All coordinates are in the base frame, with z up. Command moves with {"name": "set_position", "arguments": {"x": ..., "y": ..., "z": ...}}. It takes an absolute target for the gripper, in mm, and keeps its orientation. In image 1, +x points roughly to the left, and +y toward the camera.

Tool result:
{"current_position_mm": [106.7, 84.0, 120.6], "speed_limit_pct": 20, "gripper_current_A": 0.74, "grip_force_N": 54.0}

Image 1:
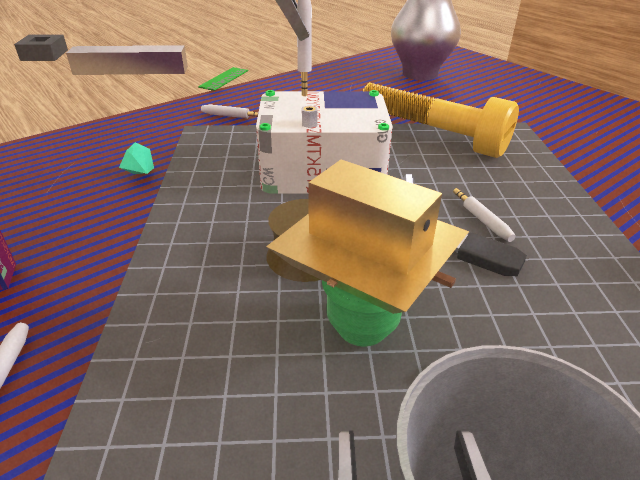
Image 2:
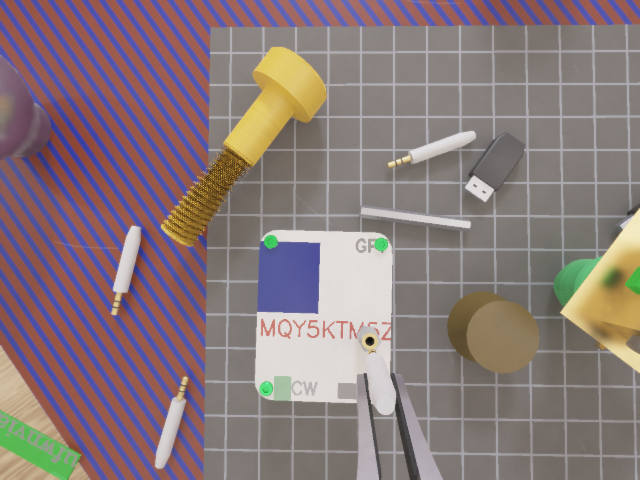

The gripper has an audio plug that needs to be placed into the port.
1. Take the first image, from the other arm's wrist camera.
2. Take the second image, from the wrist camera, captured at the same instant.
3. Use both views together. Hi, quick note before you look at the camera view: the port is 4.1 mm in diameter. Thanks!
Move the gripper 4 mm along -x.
{"name": "set_position", "arguments": {"x": 102.7, "y": 84.0, "z": 120.6}}
